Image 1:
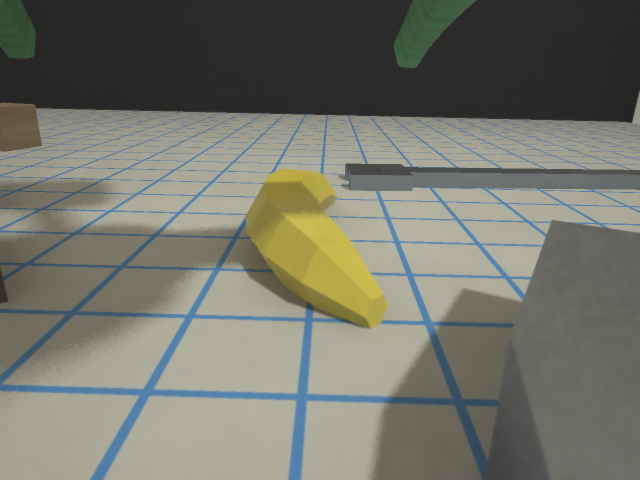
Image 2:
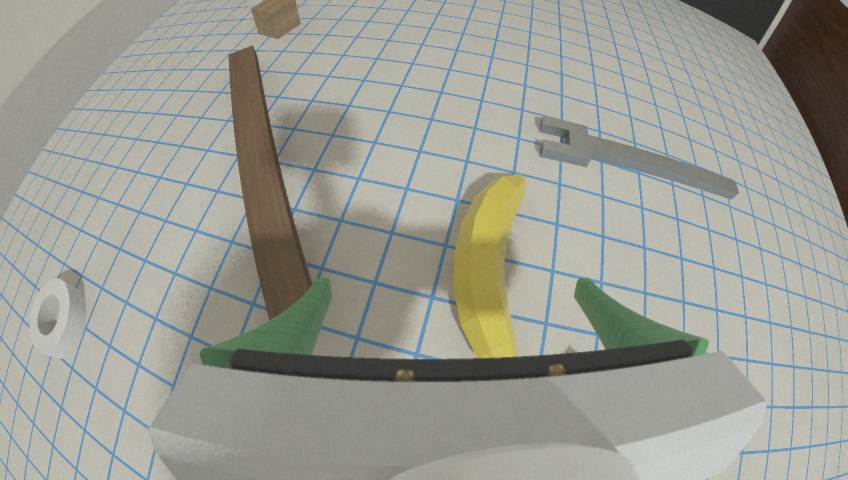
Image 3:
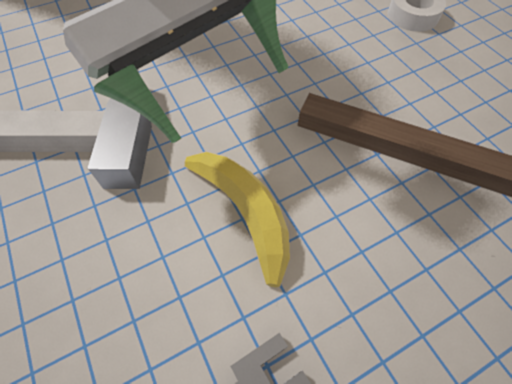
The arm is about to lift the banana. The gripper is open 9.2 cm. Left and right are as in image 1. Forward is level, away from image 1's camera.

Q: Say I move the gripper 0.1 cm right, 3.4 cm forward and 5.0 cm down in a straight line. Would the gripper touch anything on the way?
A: No.
